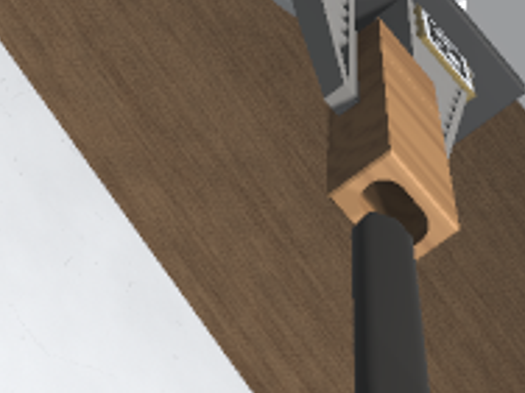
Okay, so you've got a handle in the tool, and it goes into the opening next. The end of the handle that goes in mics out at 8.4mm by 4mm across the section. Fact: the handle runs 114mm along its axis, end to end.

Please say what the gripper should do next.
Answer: Twist the handle 32° clockwise, as seen from its rear end. Move the handle 2 mm right and 3 mm away from the camera. Then guide it straight in.
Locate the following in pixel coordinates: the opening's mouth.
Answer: (393, 214)
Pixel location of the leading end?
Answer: (381, 222)
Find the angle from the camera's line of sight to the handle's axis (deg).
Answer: 29°
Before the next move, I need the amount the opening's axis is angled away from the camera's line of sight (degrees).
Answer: 29°
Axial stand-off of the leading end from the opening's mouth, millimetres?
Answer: 7 mm
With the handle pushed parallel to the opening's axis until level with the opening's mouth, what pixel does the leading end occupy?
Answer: (379, 197)
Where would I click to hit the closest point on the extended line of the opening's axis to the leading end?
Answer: (395, 239)
